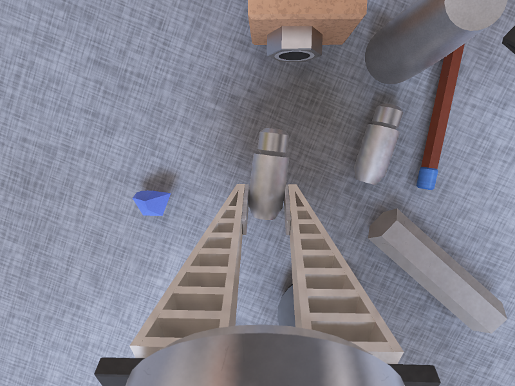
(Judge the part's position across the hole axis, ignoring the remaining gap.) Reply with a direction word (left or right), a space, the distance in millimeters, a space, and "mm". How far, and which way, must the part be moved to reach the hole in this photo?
right 9.6 mm
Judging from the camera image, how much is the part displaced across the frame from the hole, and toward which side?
9.6 mm toward the left
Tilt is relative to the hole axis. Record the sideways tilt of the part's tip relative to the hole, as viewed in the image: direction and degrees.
Right, 7°
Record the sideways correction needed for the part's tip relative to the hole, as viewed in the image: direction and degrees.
Left, 7°
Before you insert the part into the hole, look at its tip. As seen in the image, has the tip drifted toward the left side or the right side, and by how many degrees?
The right side, 7 degrees
